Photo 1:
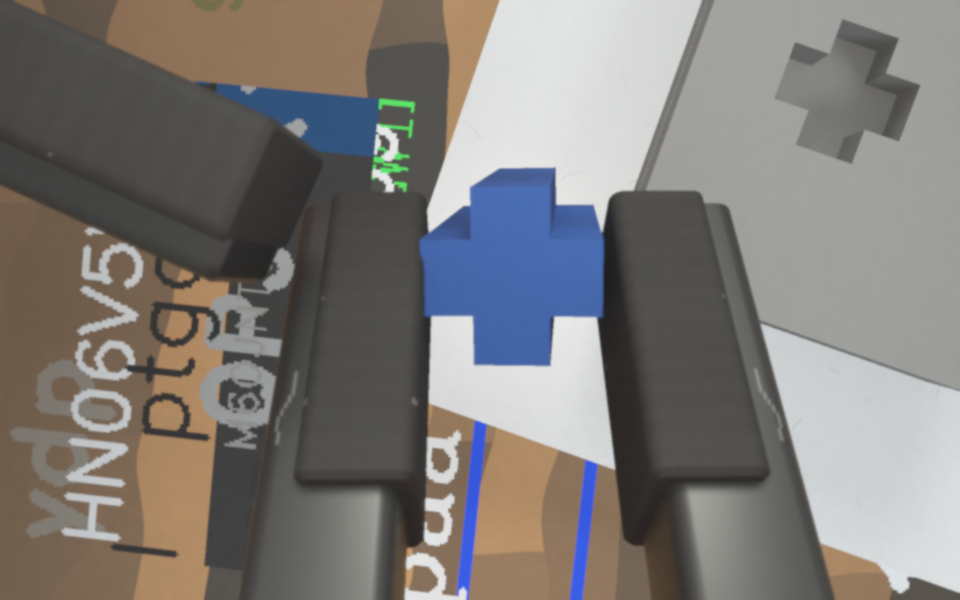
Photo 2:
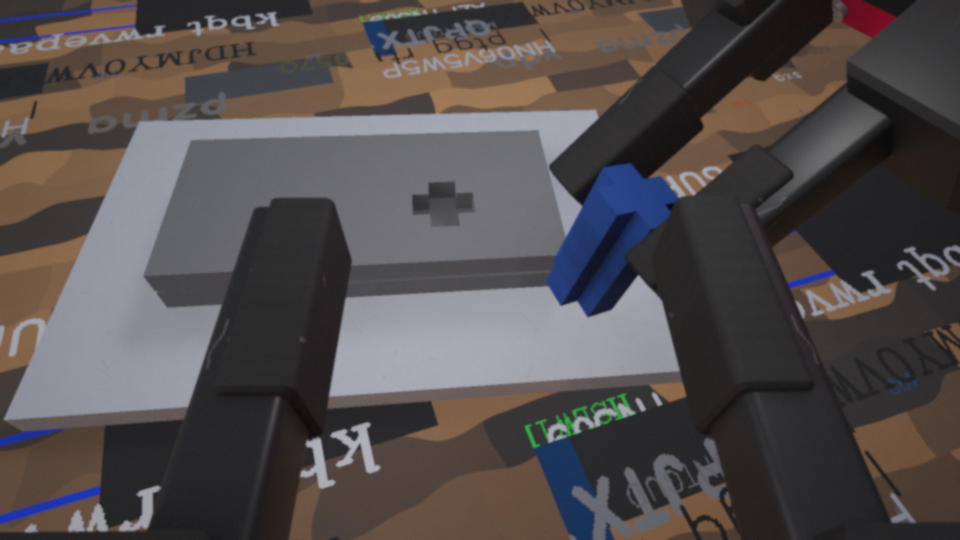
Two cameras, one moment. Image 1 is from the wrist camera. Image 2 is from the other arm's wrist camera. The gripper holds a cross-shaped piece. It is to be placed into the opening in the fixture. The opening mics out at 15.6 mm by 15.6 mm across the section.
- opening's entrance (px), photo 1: (847, 91)
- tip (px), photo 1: (528, 233)
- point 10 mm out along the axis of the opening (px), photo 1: (886, 71)
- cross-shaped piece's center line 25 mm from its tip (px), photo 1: (513, 271)
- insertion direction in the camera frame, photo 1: [0.04, -0.05, 1.00]
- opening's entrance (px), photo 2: (443, 203)
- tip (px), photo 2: (581, 285)
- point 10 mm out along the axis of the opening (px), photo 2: (442, 173)
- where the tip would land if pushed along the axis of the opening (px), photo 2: (578, 295)
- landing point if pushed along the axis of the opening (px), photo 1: (527, 234)

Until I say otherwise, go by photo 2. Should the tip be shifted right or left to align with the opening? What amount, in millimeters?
left, 34.3 mm

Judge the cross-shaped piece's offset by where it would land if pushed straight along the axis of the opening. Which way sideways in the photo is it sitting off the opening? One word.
right

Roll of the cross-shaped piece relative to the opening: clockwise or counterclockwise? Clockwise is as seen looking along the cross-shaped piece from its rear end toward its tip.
counterclockwise

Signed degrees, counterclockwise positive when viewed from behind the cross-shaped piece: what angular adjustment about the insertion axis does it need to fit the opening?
-20

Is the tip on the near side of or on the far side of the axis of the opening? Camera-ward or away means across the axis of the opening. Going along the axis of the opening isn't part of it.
near side

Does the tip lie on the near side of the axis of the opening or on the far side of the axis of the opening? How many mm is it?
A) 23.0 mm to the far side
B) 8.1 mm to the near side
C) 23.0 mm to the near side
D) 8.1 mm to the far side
C

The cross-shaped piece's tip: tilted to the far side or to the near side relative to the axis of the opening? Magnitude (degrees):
near side, 2°

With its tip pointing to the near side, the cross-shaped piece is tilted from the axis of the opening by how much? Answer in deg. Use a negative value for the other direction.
2

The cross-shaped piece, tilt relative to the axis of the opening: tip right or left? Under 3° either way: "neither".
left

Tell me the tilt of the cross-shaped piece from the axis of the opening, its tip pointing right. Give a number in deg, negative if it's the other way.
-10

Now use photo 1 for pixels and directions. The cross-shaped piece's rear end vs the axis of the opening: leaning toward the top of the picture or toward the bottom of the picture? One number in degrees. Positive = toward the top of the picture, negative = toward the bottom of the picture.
-10
